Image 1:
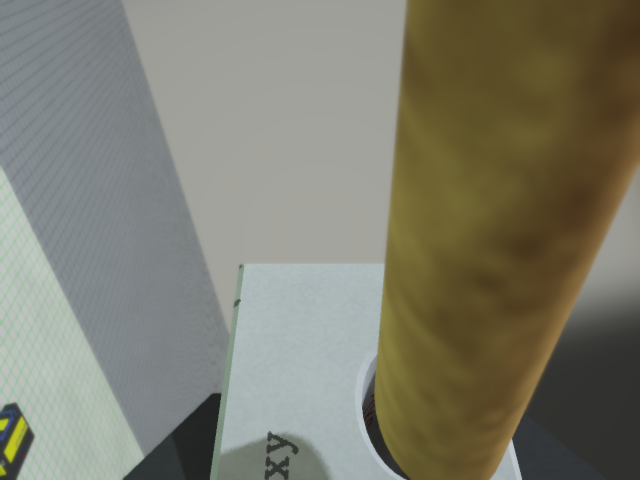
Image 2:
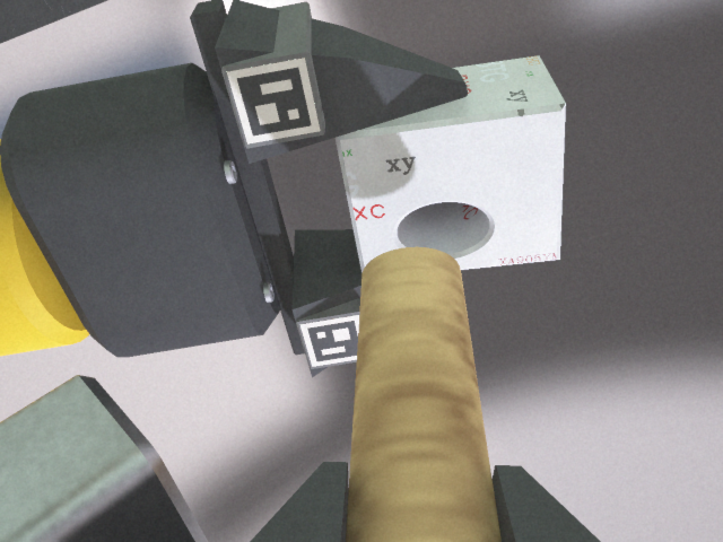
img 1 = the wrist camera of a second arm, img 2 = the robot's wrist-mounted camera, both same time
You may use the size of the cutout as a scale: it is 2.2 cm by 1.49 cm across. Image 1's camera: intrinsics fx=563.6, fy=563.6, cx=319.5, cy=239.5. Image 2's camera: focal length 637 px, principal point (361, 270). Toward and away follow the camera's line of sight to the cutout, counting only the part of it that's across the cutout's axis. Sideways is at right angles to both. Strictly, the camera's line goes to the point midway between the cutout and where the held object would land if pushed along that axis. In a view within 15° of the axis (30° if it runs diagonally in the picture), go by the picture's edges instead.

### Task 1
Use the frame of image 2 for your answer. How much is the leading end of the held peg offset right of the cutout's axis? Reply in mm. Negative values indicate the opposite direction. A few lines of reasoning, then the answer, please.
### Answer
Tip at (411, 274), cutout at (443, 231)
Gap along the axis ≈ 15.3 mm
Pushed straight in, it lands at (409, 235)
Its miss has a component of 34.4 px left
Scale that way ≈ 4.24 px/mm
Offset = 34.4 / 4.24 = 8.1 mm
Final answer: -8.1
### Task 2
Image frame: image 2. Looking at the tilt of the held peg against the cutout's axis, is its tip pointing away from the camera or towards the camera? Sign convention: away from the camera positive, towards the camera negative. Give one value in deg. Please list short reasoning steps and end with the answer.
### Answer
Tip at (411, 274)
50 mm back along its center line: (419, 465)
If it were straight, that would be at (420, 469)
The difference has a component of 4.7 px towards the camera
At about 3.91 px/mm, that's 4.7 / 3.91 = 1.2 mm
Its back end leans asin(1.2 / 50) = 1° that way, so its tip points away from the camera
Final answer: +1
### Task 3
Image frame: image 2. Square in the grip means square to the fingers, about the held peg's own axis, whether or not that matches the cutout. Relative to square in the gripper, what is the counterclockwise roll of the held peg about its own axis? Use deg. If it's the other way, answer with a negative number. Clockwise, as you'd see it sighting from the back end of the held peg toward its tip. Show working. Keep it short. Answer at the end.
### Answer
Across its tip, its midline runs from (362, 278) to (460, 270)
Square in the fingers, that would run from (362, 273) to (459, 275)
So it's rolled about 6° counterclockwise
Final answer: +6
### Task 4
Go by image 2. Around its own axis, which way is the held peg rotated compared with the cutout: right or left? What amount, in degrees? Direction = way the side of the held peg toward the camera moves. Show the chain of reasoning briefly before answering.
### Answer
Across its tip, its midline runs from (362, 278) to (460, 270)
Matched to the cutout, that would run from (362, 279) to (460, 269)
So it's rolled about 2° right
Final answer: right, 2 deg
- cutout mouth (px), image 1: (414, 402)
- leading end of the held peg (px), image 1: (439, 398)
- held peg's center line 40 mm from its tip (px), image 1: (519, 68)
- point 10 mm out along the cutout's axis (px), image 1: (424, 362)
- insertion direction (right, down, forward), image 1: [0.00, 0.71, 0.70]
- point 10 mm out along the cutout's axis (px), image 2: (446, 256)
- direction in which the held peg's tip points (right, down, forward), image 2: [0.04, -0.59, 0.81]
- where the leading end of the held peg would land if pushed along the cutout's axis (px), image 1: (422, 458)
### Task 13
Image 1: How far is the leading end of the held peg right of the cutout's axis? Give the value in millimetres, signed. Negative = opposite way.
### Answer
+2.8
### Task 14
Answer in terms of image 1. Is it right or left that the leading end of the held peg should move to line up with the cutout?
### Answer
left
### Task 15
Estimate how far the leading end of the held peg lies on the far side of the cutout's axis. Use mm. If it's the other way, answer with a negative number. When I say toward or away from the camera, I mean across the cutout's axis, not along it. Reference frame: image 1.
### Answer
-7.6
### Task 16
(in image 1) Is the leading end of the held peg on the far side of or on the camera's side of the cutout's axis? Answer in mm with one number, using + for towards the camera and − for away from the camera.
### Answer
+7.6
